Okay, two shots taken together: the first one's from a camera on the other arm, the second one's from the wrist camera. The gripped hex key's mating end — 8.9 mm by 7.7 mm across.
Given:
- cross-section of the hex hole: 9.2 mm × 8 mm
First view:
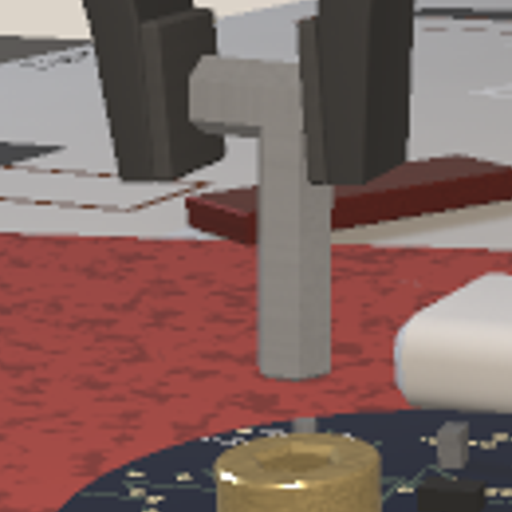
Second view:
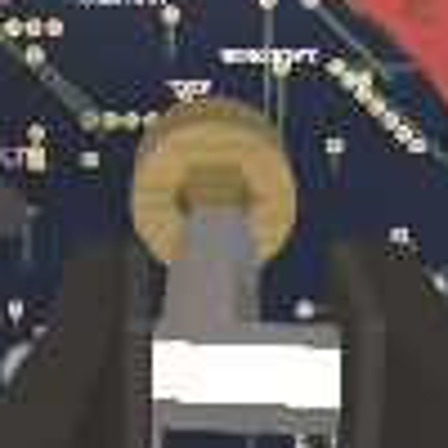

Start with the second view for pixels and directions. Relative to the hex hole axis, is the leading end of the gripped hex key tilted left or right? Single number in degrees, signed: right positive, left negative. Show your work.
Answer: Leading end at (215, 237)
30 mm back along its center line: (206, 368)
If it were straight, that would be at (224, 368)
The difference has a component of 18.1 px left
At about 11.83 px/mm, that's 18.1 / 11.83 = 1.5 mm
Its rear end leans asin(1.5 / 30) = 3° that way, so its leading end points right
=> 3
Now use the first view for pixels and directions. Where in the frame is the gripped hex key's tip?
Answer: (293, 371)
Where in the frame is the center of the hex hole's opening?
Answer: (297, 457)
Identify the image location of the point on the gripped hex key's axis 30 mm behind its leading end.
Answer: (294, 114)
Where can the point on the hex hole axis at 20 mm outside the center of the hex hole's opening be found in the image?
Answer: (289, 290)
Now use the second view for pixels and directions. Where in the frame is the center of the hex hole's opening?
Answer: (213, 204)
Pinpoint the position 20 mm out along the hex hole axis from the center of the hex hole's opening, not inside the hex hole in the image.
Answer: (218, 273)
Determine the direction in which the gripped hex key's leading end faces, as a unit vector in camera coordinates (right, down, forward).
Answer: [0.08, -0.23, 0.97]
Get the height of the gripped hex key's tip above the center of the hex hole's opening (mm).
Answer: 10.4 mm
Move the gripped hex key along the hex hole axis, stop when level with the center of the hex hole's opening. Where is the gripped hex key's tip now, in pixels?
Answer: (213, 204)
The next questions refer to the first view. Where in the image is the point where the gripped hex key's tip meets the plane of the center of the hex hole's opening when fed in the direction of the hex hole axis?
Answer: (297, 457)
